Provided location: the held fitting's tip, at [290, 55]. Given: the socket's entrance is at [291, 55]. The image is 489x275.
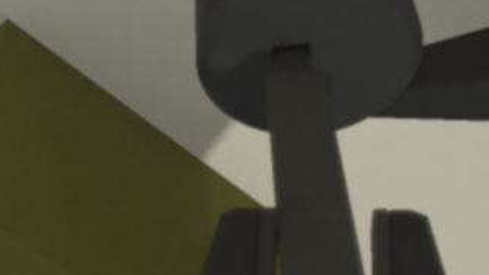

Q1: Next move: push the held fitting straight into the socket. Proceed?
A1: Yes. It's lined up and straight, so slide it straight in.

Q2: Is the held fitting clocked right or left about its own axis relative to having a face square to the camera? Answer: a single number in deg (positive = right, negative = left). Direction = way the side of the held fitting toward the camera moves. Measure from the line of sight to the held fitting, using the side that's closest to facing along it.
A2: 4.9

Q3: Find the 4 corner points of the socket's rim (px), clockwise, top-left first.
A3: [272, 46], [309, 43], [309, 63], [273, 66]

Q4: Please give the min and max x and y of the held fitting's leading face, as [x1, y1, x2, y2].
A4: [280, 49, 300, 61]

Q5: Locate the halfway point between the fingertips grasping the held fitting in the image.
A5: [324, 217]

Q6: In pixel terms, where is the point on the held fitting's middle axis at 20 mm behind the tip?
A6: [307, 179]

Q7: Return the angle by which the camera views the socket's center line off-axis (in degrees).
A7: 43.2

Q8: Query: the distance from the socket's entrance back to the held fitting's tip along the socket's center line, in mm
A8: 0.2

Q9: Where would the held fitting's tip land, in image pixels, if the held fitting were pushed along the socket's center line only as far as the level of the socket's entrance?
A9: [290, 54]

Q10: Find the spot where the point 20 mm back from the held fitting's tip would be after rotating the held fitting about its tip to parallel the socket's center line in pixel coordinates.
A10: [307, 179]
